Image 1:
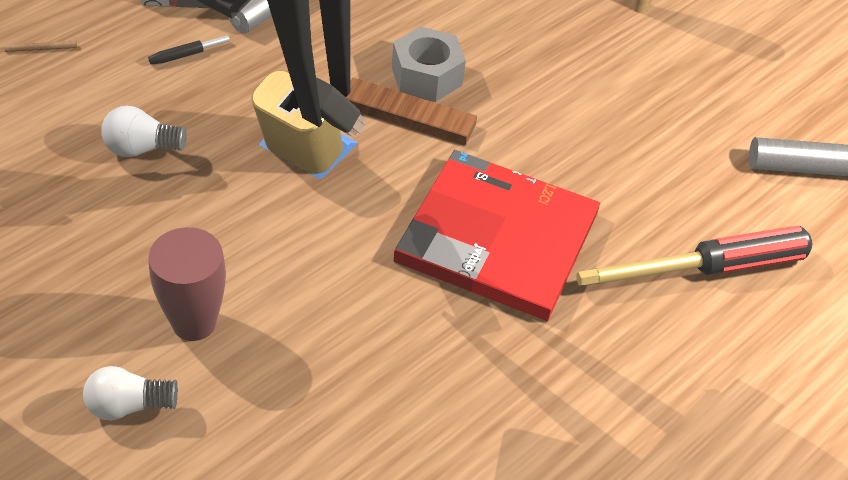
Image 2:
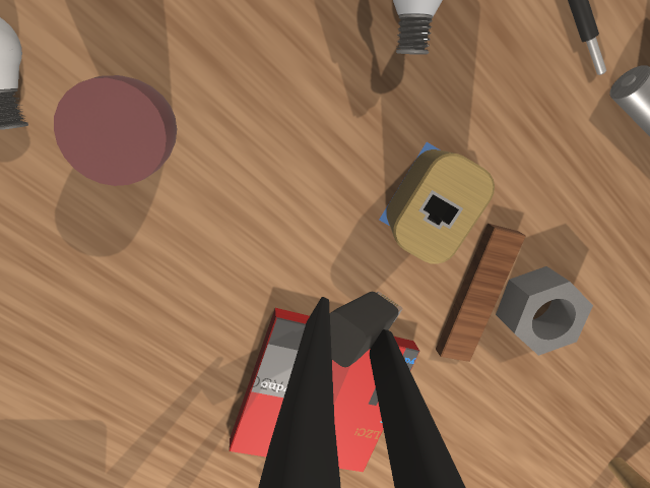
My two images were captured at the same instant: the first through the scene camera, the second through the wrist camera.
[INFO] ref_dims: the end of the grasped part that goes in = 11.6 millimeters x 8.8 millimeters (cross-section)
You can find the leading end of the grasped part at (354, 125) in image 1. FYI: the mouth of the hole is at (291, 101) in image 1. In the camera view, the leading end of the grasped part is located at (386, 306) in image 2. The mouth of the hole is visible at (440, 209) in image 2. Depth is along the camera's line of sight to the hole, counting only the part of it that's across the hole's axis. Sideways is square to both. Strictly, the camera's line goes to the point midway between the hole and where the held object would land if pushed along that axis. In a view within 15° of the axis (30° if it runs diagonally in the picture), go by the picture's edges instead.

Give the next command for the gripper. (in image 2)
Swing the grasped part's back end 11° to the right and 18° further from the camera, pivoting on its tip. Shift the grasped part 35.5 mm to the right and 23.8 mm nearer to the camera. Then push it straight in.

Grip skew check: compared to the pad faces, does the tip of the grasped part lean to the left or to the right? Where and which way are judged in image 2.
right
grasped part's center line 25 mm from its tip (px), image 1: (338, 111)
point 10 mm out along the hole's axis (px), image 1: (288, 90)
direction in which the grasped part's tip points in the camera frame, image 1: [0.26, 0.18, 0.95]
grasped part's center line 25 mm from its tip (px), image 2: (369, 318)
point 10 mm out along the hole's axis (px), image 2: (445, 214)
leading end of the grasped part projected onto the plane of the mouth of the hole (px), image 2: (385, 297)
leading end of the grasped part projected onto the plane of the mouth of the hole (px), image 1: (357, 136)

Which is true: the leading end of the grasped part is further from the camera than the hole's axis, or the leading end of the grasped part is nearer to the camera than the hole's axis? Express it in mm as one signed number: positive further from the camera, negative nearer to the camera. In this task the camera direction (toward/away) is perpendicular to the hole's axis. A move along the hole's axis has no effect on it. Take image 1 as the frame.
-31.2

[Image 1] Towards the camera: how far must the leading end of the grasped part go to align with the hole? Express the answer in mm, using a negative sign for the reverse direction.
-31.2

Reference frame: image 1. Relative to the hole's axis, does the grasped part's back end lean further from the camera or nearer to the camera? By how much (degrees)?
14° nearer
